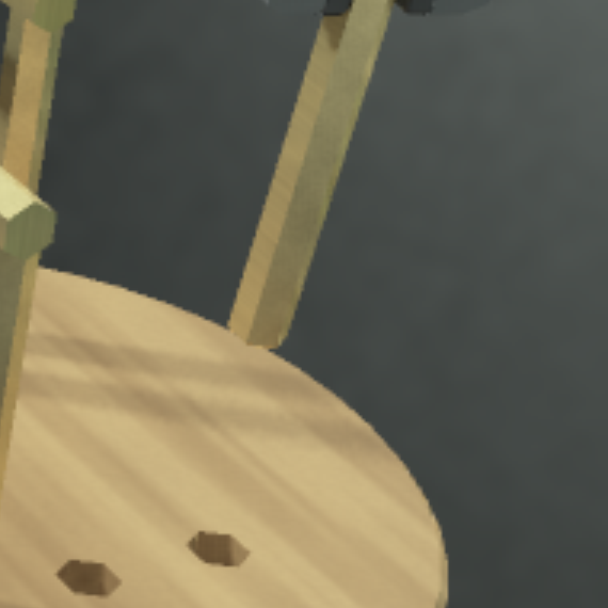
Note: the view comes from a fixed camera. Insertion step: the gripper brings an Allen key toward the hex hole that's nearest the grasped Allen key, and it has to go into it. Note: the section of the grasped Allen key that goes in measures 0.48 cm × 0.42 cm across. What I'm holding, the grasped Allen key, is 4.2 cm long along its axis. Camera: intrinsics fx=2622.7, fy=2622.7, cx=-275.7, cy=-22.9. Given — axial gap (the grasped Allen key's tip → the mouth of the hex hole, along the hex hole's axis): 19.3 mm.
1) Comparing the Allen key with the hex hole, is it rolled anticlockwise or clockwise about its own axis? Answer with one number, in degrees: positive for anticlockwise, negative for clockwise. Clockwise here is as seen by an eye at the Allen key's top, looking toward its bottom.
1.9
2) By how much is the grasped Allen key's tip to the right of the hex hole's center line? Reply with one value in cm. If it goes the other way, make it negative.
-0.04
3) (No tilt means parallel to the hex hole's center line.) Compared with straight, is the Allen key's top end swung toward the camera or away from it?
The top end is swung toward the camera.
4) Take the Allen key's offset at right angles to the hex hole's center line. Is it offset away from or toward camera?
Away
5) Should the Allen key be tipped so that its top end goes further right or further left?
left
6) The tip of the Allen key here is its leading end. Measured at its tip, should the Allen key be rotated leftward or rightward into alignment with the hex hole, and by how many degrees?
Rightward, 5.4°
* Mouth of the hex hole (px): (218, 549)
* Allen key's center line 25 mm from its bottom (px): (342, 60)
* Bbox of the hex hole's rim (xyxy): [187, 531, 249, 566]
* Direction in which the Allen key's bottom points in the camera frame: [-0.17, 0.89, 0.43]
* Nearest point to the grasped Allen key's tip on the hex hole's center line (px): (259, 343)
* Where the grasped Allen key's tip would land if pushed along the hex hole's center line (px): (215, 539)
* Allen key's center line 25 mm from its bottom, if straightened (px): (312, 47)
